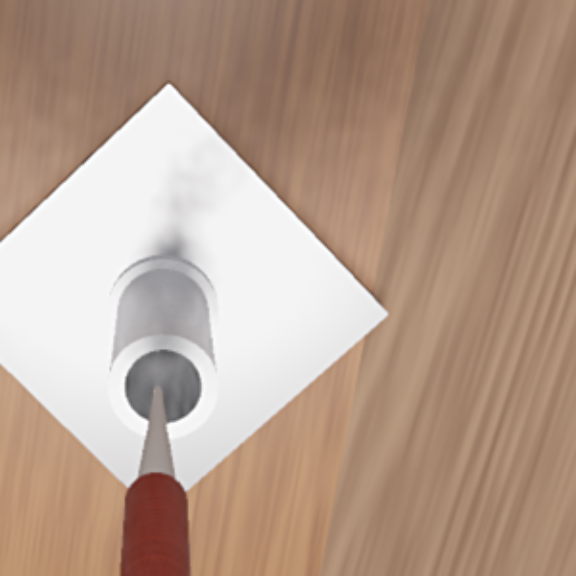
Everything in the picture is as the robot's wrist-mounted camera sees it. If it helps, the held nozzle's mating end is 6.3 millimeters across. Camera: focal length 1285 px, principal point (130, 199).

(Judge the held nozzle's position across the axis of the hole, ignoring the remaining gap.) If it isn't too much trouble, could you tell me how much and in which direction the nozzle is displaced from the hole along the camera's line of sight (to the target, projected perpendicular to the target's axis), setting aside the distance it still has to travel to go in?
1.0 mm toward the camera

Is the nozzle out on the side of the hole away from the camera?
No
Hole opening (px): (163, 387)
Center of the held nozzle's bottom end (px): (157, 389)
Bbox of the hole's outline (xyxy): [124, 349, 202, 424]
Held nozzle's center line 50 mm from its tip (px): (156, 521)
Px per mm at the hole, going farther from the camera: 5.5
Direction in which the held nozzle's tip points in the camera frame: [0.03, -0.21, 0.98]
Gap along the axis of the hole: 3.7 mm
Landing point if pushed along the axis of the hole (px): (157, 382)
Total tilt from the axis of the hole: 0°
